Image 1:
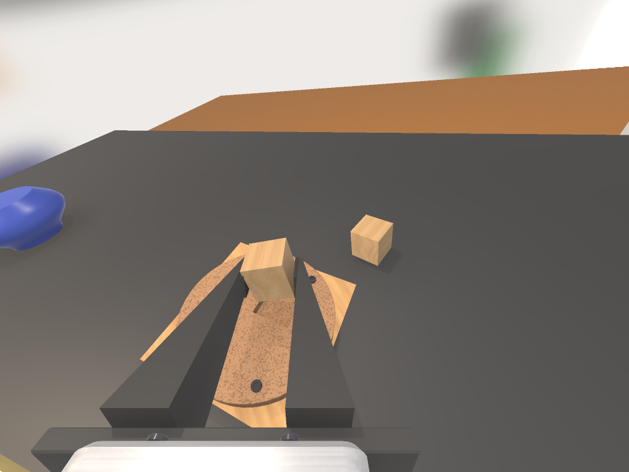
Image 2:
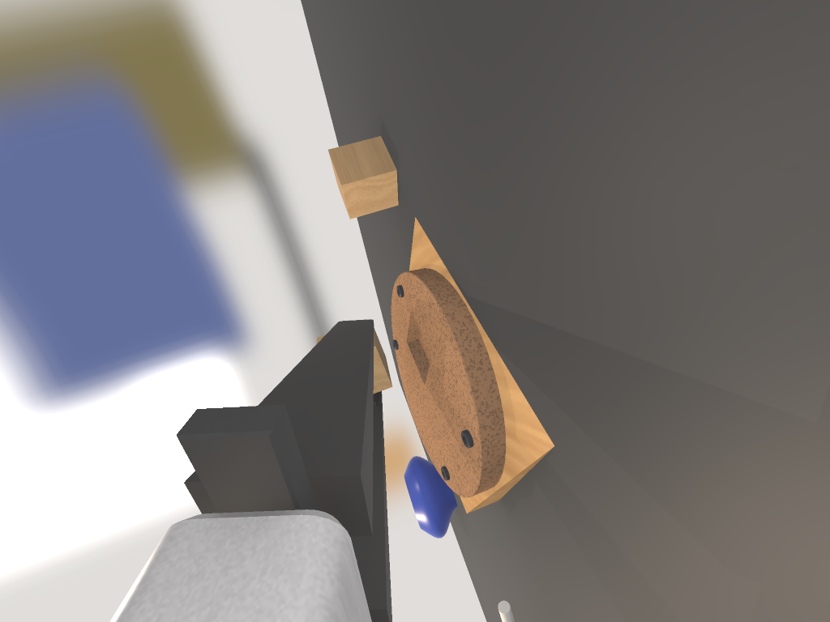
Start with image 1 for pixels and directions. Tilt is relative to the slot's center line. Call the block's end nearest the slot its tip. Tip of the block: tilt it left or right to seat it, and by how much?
Left by 10.2°

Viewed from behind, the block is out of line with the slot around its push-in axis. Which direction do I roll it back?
Clockwise

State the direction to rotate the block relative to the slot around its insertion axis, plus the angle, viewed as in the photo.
clockwise, 24.2°

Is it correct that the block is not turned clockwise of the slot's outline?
Yes

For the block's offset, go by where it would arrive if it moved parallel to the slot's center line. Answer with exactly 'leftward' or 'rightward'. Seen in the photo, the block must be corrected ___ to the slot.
leftward

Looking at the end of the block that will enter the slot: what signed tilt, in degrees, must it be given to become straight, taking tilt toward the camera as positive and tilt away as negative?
-11.8°

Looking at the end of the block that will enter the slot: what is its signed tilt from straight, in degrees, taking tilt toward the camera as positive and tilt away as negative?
11.8°

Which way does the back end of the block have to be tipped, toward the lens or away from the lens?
Toward the lens

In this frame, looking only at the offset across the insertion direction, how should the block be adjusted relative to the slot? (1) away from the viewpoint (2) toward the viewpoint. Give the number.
2

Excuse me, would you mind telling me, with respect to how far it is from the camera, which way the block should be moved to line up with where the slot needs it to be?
Nearer the camera

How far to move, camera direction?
4 mm toward the camera.
